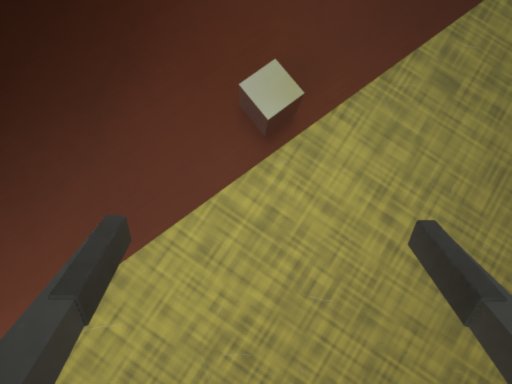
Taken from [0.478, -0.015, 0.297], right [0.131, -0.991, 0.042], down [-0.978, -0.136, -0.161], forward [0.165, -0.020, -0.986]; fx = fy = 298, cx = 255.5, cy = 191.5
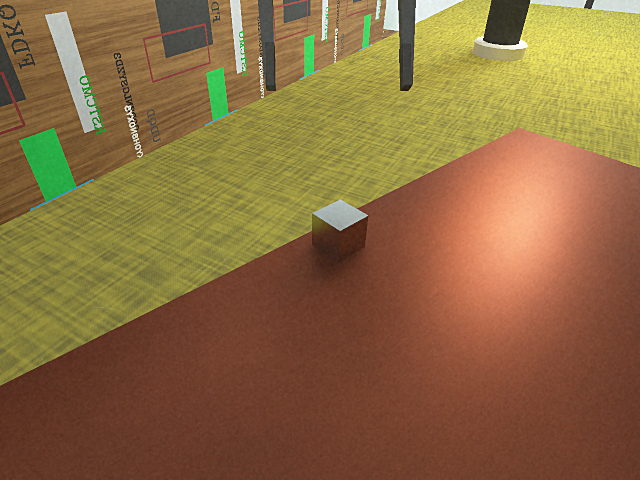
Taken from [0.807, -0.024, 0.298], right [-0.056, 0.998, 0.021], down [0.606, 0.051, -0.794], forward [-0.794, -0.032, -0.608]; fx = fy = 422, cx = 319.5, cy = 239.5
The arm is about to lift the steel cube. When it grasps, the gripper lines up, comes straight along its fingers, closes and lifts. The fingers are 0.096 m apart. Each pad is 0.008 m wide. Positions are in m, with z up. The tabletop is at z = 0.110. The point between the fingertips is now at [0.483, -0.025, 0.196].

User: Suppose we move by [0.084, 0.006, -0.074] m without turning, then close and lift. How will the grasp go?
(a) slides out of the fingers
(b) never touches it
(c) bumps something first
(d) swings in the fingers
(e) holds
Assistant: e

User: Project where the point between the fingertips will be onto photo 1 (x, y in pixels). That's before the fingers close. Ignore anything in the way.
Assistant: [268, 99]

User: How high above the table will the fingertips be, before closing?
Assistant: 0.012 m

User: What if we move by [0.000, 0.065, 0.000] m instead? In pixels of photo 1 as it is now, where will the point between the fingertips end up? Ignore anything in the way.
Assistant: [81, 204]

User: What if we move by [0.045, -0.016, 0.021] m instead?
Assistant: [353, 84]
